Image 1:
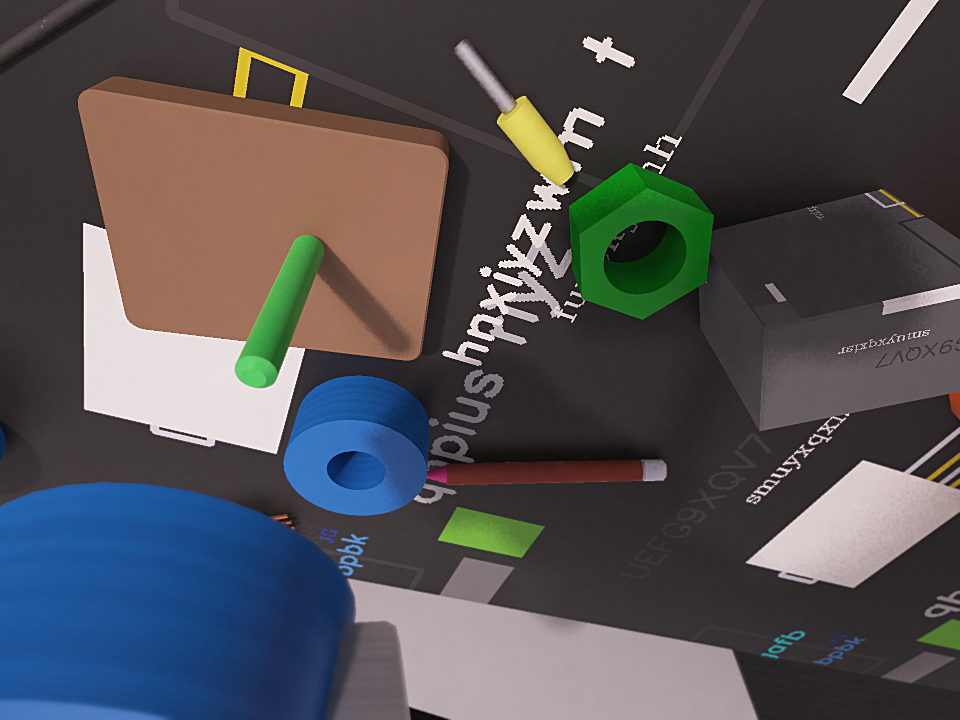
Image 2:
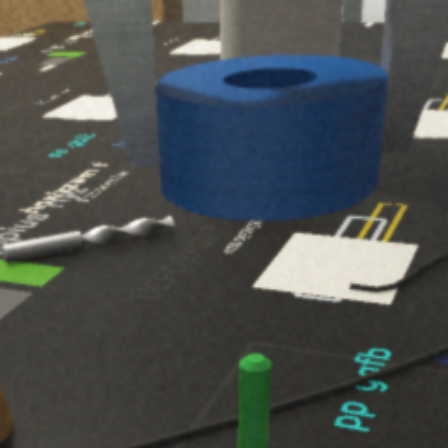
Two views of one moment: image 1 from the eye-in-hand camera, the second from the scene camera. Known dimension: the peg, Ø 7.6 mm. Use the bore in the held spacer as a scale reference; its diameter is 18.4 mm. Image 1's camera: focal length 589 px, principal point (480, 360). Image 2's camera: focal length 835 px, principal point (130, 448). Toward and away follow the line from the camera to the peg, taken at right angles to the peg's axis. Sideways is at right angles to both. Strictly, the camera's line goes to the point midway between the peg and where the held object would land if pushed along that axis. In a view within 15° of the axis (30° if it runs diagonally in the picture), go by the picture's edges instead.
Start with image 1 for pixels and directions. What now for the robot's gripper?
It's lined up and straight, so guide it straight on.
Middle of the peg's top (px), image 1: (253, 378)
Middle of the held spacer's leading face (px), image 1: (174, 598)
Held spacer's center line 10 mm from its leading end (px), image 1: (140, 683)
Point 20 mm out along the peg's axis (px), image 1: (218, 461)
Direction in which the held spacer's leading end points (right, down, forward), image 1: [-0.03, -0.62, 0.79]
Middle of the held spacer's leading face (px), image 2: (267, 183)
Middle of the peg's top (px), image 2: (255, 357)
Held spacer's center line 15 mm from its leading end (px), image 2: (269, 108)
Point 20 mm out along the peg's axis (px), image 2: (257, 280)
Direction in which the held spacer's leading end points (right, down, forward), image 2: [0.07, 0.82, 0.57]
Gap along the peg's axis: 42.0 mm
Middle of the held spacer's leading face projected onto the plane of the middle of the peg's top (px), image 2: (261, 359)
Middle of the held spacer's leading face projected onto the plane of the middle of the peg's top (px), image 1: (262, 381)
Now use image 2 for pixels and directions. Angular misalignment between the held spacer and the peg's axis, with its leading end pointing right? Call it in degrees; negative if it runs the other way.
0
